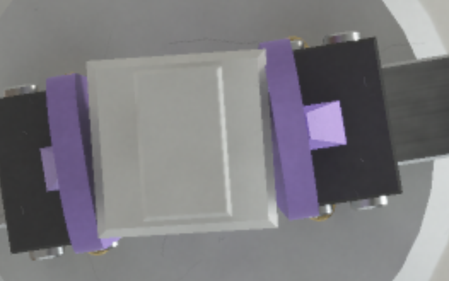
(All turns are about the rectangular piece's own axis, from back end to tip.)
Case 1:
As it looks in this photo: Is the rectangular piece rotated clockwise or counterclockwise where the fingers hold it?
Clockwise
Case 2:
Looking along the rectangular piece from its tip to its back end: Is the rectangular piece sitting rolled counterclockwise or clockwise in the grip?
Clockwise
